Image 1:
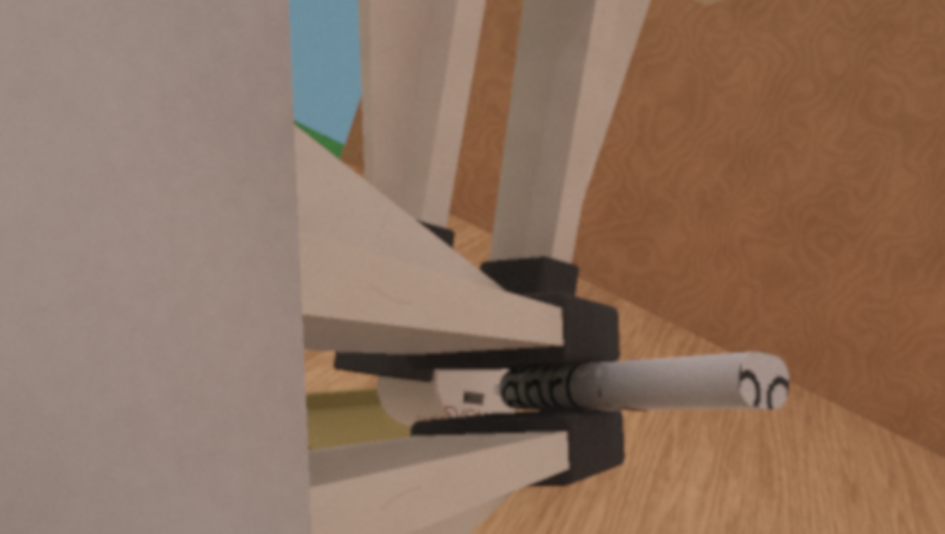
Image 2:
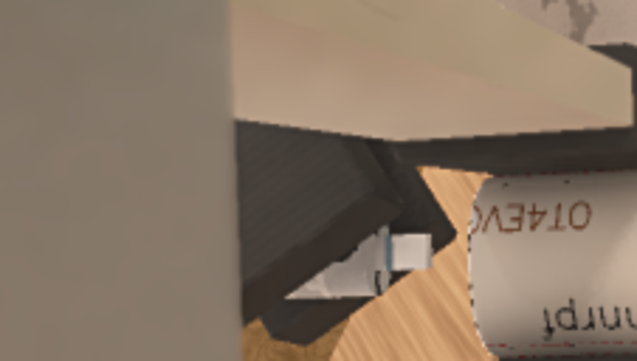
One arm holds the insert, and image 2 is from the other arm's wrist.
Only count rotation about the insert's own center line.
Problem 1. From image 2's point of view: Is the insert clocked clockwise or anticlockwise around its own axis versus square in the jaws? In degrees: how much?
9 deg anticlockwise
